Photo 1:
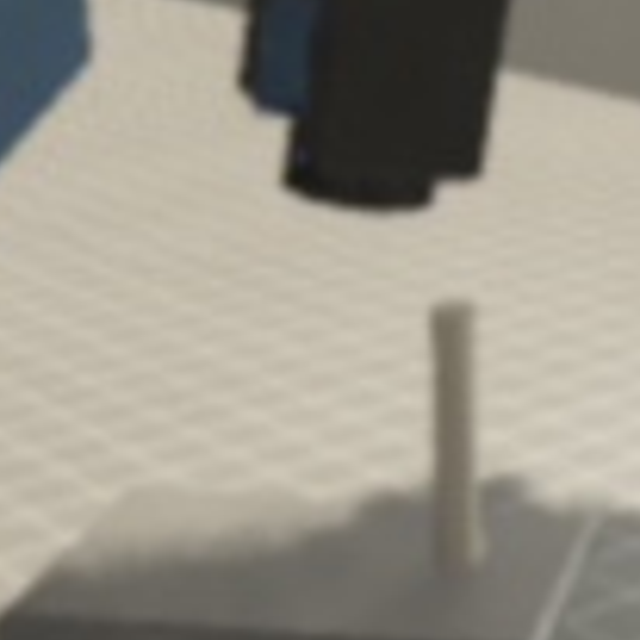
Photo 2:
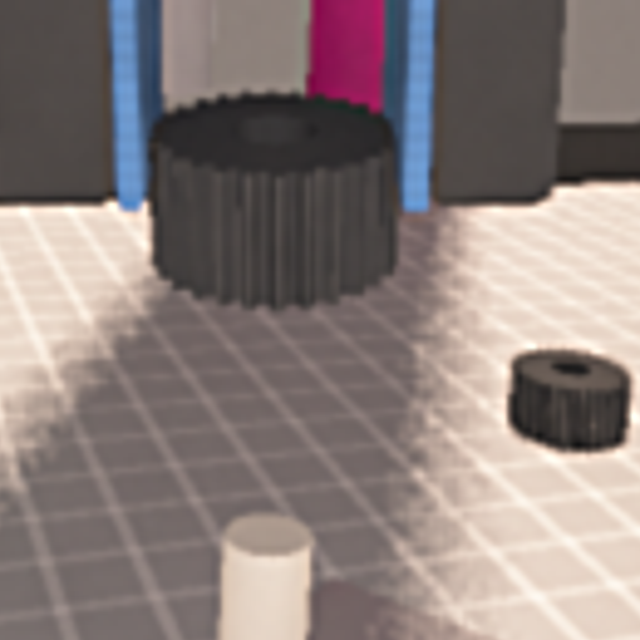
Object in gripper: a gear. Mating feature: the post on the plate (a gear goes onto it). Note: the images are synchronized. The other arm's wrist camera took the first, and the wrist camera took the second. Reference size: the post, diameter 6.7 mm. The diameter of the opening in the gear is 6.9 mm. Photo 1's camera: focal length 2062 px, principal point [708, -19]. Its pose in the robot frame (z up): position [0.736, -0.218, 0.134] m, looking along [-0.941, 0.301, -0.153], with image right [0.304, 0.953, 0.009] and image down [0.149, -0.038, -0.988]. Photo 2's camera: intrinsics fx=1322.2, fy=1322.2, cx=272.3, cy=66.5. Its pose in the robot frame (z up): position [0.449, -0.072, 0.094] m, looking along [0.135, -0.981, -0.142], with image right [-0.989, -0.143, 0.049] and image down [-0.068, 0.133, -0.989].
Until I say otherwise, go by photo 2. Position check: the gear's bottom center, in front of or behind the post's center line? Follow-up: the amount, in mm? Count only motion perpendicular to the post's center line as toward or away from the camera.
14 mm behind
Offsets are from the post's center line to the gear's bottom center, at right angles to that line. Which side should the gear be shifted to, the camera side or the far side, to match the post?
The camera side, 14 mm.
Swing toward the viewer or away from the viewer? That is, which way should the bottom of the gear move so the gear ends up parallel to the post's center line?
toward
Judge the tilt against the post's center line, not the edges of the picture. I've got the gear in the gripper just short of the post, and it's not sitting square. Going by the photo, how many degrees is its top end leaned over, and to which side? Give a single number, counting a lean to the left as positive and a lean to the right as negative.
3°
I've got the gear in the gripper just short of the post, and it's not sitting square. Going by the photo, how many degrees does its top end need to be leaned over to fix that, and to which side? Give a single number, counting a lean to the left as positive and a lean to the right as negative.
-3°
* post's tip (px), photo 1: [453, 308]
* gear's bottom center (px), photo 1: [357, 192]
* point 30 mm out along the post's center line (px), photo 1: [451, 98]
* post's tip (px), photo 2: [267, 535]
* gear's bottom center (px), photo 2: [274, 254]
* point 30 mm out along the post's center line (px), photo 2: [287, 151]
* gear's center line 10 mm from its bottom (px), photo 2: [274, 143]
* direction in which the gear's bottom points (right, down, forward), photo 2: [0.00, 0.96, 0.29]
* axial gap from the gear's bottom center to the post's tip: 18 mm
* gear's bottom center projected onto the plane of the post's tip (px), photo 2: [264, 457]
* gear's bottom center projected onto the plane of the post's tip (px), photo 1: [359, 322]
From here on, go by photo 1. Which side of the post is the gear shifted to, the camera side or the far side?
The camera side, 4 mm.
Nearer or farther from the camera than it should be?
nearer
